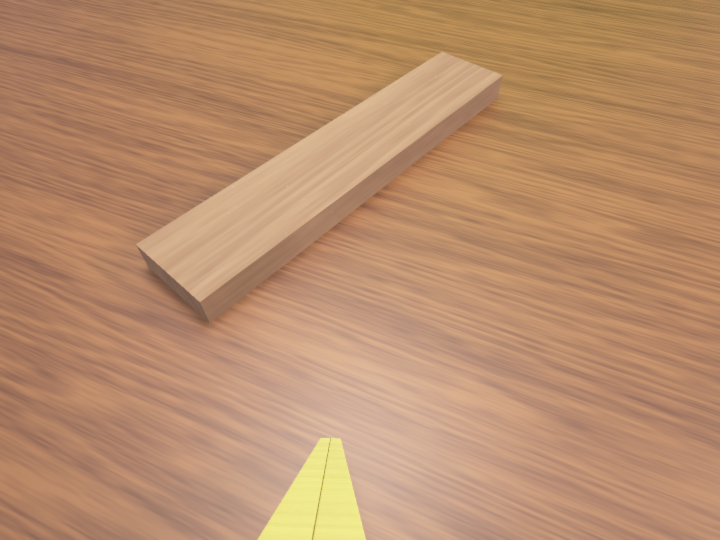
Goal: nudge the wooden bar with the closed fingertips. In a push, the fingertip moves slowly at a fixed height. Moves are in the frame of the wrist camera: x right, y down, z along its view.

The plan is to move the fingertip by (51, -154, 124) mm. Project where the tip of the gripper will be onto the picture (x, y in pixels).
(437, 84)

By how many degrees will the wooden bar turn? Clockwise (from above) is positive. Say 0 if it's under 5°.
-12

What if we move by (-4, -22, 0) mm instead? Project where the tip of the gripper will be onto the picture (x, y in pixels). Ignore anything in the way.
(317, 374)
